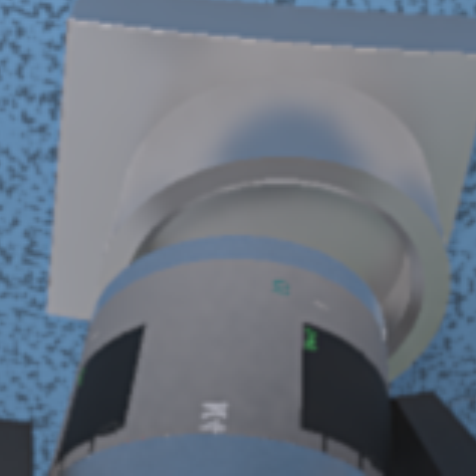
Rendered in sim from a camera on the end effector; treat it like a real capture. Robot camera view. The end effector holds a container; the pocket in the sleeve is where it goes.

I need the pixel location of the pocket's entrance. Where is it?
(274, 300)
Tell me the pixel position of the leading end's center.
(237, 332)
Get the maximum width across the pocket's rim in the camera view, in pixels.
276
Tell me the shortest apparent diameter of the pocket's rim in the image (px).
203
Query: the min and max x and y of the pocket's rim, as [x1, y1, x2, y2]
[136, 190, 412, 394]
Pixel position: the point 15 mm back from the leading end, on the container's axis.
(230, 405)
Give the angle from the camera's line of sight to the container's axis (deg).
45
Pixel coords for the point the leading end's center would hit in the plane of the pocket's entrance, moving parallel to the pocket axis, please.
(243, 252)
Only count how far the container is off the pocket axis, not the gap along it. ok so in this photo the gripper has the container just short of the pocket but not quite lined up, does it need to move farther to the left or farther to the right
farther to the right
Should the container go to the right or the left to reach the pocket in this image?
The right
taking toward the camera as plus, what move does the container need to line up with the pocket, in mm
-10.3 mm
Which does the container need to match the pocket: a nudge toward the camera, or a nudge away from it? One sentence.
It needs a nudge away from the camera.
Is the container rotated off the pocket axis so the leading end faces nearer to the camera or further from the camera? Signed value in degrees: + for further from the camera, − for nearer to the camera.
-4
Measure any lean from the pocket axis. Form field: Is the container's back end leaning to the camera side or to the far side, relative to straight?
The back end leans 4° to the far side.
